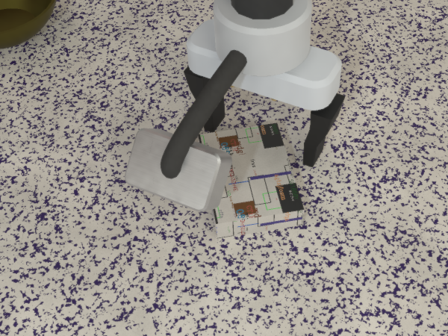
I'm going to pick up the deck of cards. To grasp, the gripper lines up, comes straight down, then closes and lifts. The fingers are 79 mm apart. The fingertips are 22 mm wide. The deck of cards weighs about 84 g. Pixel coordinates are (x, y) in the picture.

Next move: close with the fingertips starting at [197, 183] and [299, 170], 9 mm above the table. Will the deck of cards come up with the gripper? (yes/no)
yes
